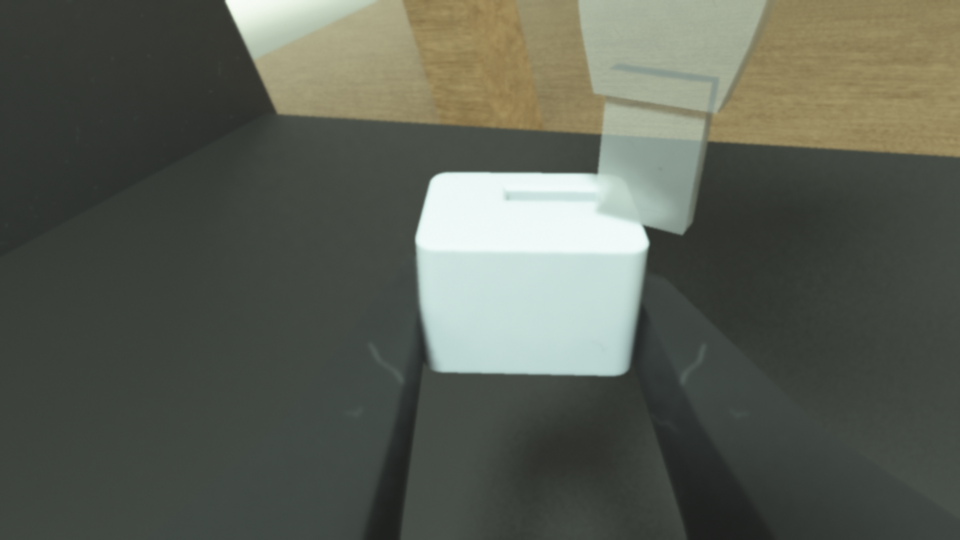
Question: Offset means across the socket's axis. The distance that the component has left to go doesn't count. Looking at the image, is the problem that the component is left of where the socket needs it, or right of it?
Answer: It's right of it.
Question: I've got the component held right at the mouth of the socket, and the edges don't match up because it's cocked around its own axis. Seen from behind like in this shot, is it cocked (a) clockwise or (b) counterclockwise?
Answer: a
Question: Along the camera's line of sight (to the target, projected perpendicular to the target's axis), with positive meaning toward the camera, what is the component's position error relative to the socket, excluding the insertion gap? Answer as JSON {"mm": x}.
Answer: {"mm": 6.4}
